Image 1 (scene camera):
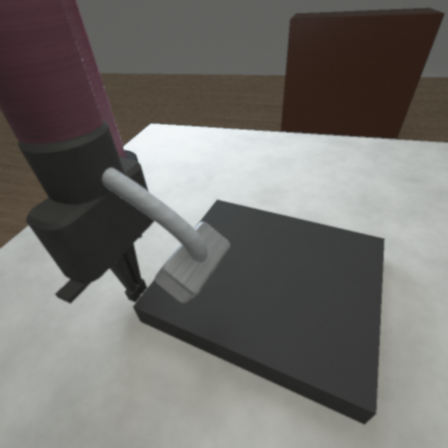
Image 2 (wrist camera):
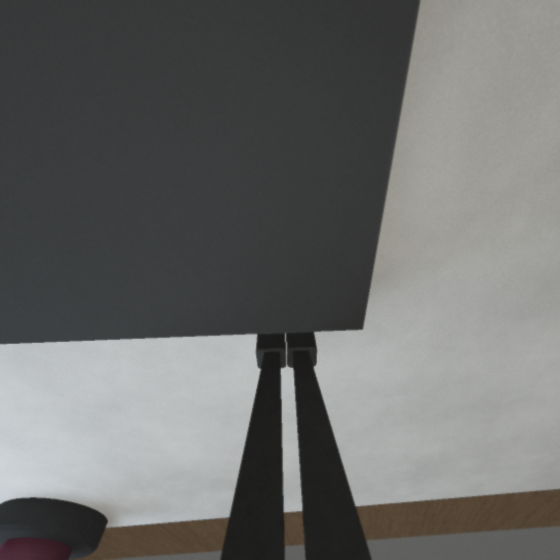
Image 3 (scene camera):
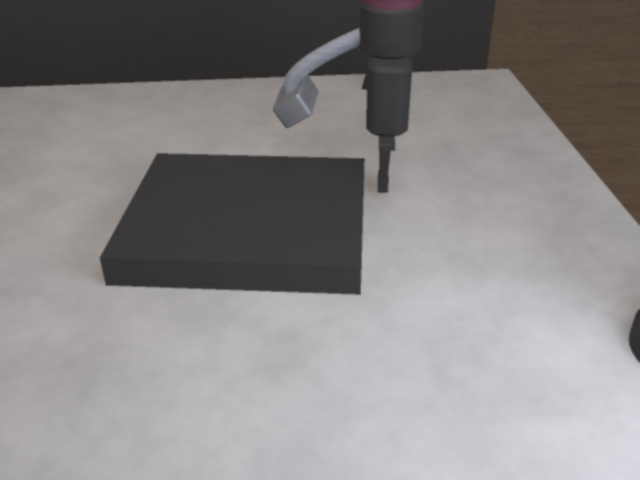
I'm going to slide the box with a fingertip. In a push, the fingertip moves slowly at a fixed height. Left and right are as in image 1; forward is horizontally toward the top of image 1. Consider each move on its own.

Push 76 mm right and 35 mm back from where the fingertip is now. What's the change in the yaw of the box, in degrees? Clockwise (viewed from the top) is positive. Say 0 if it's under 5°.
-15

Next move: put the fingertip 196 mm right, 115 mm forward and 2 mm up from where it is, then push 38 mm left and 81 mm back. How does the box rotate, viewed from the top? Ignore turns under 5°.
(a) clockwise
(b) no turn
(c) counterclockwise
b

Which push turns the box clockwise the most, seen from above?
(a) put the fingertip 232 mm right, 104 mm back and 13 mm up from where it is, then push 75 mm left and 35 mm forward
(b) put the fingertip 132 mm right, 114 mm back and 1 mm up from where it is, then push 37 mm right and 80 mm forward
(a)

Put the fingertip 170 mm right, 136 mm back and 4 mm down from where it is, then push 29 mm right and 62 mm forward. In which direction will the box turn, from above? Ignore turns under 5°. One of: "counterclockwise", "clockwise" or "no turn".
counterclockwise

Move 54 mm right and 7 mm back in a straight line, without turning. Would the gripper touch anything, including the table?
Yes.

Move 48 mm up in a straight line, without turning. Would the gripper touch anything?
No.
